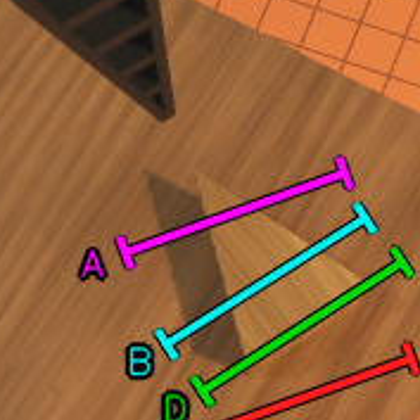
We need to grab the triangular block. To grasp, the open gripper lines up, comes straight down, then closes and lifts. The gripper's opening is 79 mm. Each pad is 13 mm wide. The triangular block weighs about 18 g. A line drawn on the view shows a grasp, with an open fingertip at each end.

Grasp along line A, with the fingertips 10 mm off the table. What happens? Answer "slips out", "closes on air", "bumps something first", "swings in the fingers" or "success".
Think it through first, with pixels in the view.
Open fingertips: (125, 252) and (344, 173)
Way in: clear.
The fingers overlap it by 11 mm from their tips.
Width at the pads: 15 mm
Once gripped, the pads press on it about 20° from head-on.
Weight: about 18 g
Center of mass: (267, 279), 27 mm horizontally from the middle of where it's gripped
The pads can hold that.
Answer: success
